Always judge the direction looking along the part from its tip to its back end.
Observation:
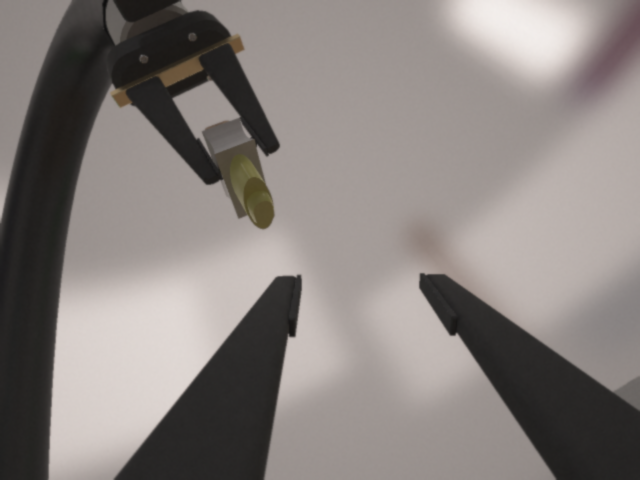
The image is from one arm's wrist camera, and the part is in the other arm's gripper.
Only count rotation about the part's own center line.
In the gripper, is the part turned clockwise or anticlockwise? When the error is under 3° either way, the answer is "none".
Clockwise
